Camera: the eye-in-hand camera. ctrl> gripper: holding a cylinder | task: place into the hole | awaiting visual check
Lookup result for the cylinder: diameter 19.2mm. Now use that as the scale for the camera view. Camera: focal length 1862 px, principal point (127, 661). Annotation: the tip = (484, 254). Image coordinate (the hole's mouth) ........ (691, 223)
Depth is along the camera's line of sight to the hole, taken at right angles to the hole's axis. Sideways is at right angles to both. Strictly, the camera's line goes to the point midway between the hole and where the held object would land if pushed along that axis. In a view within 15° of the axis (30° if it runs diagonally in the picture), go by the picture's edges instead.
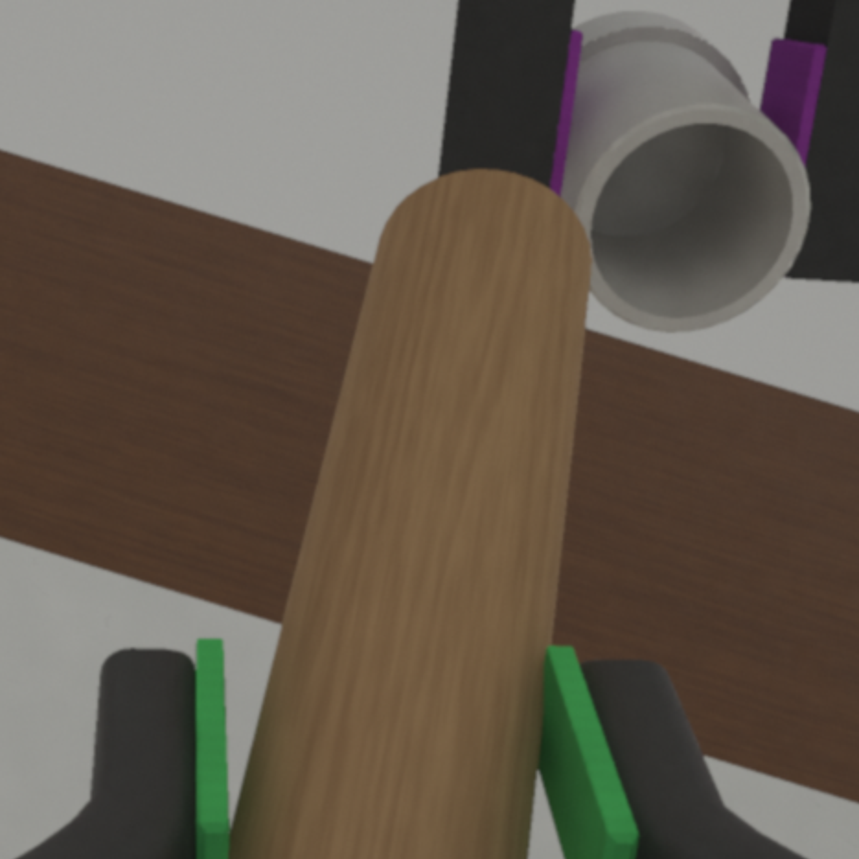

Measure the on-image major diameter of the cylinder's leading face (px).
175
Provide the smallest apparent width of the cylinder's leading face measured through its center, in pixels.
149
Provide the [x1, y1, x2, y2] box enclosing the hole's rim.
[590, 123, 792, 317]
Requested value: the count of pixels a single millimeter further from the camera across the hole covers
9.5
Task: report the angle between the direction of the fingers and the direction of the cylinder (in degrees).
19
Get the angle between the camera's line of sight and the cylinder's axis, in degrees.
33
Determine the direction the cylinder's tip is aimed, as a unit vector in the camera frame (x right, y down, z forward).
[0.23, -0.70, 0.68]
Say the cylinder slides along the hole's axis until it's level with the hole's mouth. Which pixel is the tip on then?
(464, 206)
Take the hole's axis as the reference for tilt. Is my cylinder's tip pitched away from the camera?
No.
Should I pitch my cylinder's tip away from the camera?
Yes.
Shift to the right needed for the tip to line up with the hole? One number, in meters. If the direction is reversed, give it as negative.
+0.0173
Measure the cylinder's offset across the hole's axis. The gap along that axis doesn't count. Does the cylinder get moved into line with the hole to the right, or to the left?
right
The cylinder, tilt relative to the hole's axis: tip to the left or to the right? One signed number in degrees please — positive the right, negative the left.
+18
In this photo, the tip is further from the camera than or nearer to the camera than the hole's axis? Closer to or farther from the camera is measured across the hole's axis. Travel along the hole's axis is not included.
Nearer
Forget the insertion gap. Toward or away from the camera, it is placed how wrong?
Too much toward the camera
